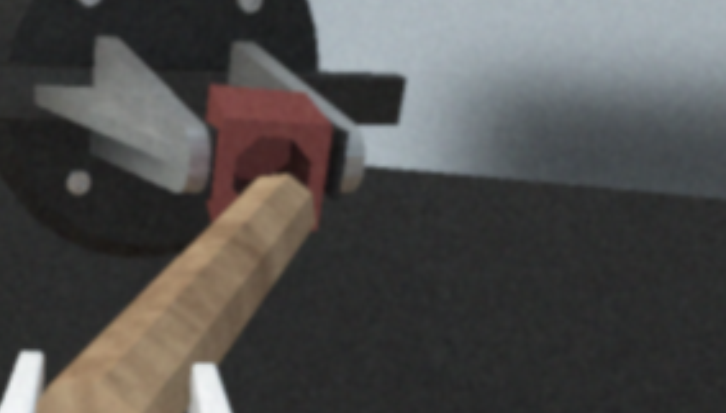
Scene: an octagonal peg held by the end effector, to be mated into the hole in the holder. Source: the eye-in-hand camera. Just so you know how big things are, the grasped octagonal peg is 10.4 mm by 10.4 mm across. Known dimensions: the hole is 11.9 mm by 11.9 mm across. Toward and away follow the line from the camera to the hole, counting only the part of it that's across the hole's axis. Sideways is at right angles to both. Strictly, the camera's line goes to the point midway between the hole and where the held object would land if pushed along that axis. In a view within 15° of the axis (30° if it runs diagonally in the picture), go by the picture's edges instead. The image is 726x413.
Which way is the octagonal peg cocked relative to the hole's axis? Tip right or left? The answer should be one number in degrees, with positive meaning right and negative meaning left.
15
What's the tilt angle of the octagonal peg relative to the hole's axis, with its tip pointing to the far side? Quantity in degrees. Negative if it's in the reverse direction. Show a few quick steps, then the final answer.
Tip at [278, 211]
50 mm back along its center line: [189, 317]
If it were straight, that would be at [339, 341]
The difference has a component of 78.2 px to the near side
At about 8.69 px/mm, that's 78.2 / 8.69 = 9.0 mm
Its back end leans asin(9.0 / 50) = 10° that way, so its tip points to the far side
=> 10
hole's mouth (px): [271, 175]
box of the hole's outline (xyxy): [232, 136, 310, 213]
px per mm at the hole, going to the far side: 6.2
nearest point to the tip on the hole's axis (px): [286, 205]
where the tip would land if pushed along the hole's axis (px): [263, 181]
